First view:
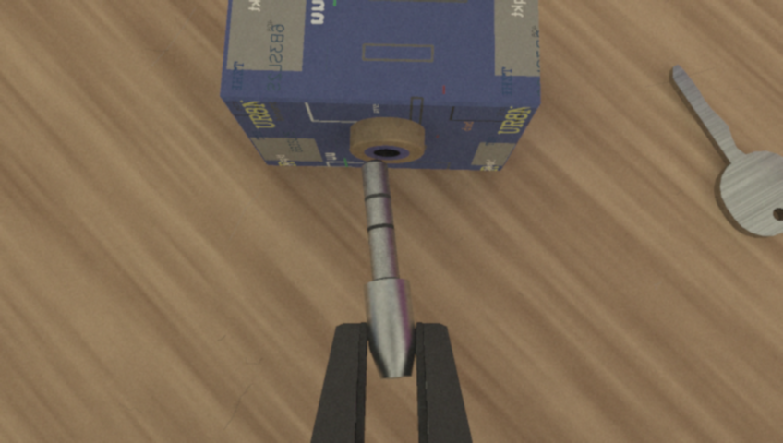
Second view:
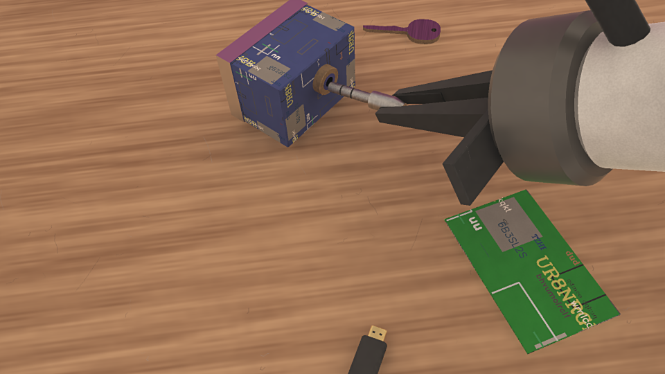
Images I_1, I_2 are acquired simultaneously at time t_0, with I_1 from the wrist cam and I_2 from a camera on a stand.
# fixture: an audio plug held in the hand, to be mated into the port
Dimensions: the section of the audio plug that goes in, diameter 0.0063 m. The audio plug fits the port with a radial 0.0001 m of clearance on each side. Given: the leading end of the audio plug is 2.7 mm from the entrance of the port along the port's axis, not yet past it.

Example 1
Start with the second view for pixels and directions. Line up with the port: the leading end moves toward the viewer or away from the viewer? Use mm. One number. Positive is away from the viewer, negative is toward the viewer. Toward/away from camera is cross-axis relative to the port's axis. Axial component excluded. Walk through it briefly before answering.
The second view: leading end at (329, 86), port at (329, 81)
The first view: leading end at (374, 163), port at (386, 152)
Let g be the gap along the axis, d the offset away from the second view's camera, and s the offset downward in the second view
s ≈ 2.3 mm
In the second view it looks 1.4 mm out along the axis: 0.87 g + 0.49 d = 1.4
In the first view it looks -3.0 mm across the axis (right is positive): 0.64 d - 0.77 s = -3.0
Solving: g = 2.7 mm, d = -1.9 mm
Answer: 1.9

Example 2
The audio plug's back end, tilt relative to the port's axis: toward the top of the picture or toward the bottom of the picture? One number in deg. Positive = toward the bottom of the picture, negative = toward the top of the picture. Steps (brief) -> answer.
Leading end at (329, 86)
30 mm back along its center line: (372, 99)
If it were straight, that would be at (368, 107)
The difference has a component of 8.6 px toward the top of the picture
At about 1.72 px/mm, that's 8.6 / 1.72 = 5.0 mm
Its back end leans asin(5.0 / 30) = 10° that way, so its leading end points toward the bottom of the picture
Answer: -10

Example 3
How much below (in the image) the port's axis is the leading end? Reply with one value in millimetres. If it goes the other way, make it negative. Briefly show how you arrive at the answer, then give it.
Leading end at (329, 86), port at (329, 81)
Gap along the axis ≈ 2.7 mm
Pushed straight in, it lands at (326, 84)
Its miss has a component of 3.8 px toward the bottom of the picture
Scale that way ≈ 1.65 px/mm
Offset = 3.8 / 1.65 = 2.3 mm
Answer: 2.3
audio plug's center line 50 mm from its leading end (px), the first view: (395, 373)
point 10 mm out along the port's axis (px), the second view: (342, 88)
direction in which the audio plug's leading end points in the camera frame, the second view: [-0.84, -0.34, 0.43]
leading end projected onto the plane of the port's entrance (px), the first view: (374, 152)
